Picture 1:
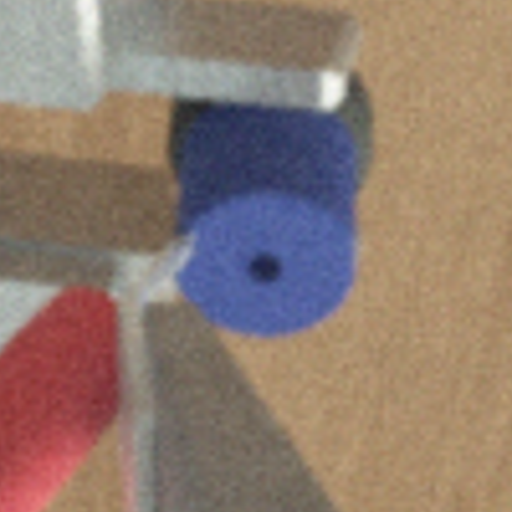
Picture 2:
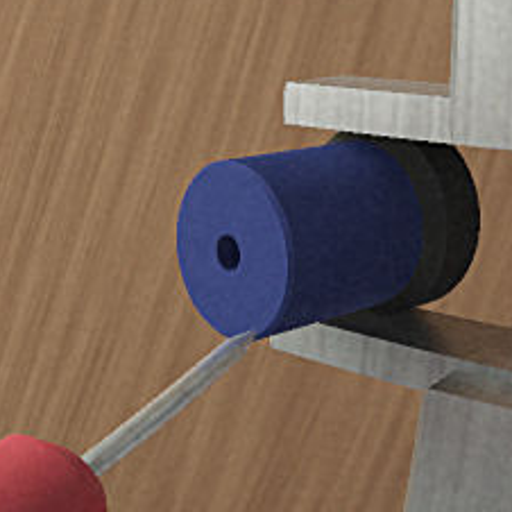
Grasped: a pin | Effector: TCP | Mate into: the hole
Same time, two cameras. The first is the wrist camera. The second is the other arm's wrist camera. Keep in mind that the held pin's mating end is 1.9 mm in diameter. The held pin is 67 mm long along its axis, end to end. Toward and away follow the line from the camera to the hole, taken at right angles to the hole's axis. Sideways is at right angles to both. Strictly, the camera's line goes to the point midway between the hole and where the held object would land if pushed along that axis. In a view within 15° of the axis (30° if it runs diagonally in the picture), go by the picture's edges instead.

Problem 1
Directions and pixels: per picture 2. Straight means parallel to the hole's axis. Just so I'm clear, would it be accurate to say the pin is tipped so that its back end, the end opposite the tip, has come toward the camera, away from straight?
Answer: Yes
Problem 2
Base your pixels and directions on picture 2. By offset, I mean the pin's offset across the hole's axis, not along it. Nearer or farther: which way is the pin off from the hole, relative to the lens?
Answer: Nearer
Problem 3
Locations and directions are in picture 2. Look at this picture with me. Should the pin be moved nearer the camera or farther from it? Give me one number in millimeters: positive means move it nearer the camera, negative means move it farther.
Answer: -3.2 mm
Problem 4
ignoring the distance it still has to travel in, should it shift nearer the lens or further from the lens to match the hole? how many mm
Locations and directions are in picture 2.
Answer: further from the lens, 3.2 mm
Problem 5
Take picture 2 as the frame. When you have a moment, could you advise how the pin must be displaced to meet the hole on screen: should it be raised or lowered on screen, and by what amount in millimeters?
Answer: Raised, 6.7 mm
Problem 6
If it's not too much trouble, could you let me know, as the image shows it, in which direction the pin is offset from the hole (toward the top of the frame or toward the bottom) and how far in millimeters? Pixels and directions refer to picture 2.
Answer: Toward the bottom of the frame, 6.7 mm
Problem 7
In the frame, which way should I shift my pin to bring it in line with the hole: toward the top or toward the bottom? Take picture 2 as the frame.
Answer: top
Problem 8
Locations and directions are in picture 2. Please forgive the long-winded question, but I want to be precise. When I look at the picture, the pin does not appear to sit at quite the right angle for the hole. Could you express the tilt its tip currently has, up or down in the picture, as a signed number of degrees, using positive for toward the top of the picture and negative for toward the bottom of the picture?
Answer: +18.9°
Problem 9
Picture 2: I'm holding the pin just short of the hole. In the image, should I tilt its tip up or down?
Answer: Down
